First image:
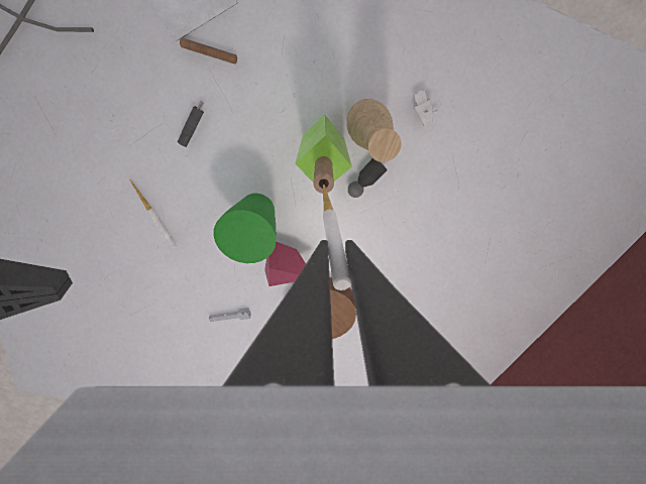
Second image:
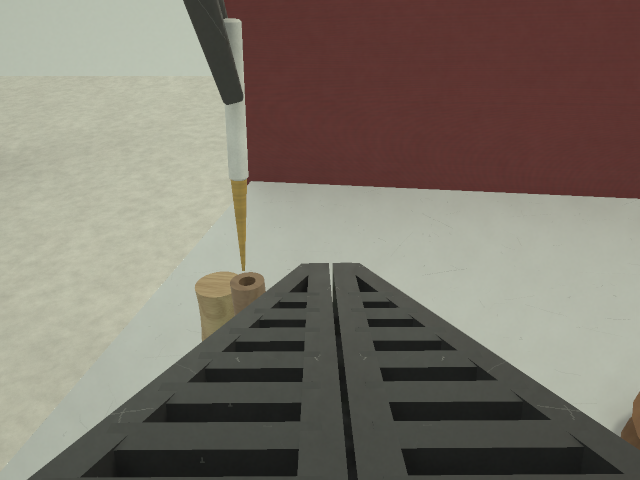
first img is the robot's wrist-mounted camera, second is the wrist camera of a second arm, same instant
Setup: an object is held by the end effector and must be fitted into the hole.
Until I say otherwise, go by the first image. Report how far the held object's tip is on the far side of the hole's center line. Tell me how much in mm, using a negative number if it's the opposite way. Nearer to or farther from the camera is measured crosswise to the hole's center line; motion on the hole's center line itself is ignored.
-1
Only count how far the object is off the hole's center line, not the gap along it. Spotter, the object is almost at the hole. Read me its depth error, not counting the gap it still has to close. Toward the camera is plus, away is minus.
+1 mm
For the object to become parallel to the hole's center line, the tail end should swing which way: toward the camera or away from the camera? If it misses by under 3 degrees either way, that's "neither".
toward
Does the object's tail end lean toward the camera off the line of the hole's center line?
no
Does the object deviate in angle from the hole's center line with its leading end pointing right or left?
left
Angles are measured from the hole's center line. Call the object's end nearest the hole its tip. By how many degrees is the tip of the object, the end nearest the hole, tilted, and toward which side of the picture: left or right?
4° to the left
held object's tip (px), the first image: (323, 185)
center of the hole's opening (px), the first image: (323, 183)
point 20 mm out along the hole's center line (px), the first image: (323, 193)
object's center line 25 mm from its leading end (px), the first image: (326, 200)
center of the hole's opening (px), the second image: (247, 281)
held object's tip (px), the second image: (243, 270)
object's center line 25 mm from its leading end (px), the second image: (241, 221)
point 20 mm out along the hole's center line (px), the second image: (242, 244)
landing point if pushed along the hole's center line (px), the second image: (245, 281)
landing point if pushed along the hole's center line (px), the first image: (323, 182)
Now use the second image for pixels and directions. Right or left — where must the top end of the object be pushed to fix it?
It must be pushed to the left.
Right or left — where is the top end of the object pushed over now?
It is pushed over to the right.
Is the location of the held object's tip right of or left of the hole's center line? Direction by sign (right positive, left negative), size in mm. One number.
-1
